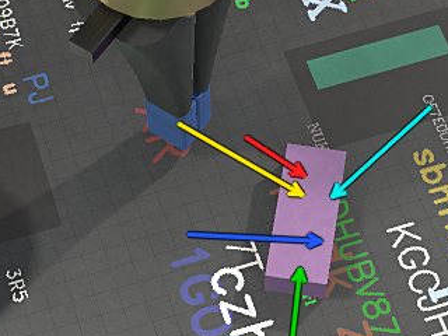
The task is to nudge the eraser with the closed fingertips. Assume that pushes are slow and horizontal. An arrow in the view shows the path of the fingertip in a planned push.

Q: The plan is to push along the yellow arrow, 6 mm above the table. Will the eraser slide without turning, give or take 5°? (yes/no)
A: no
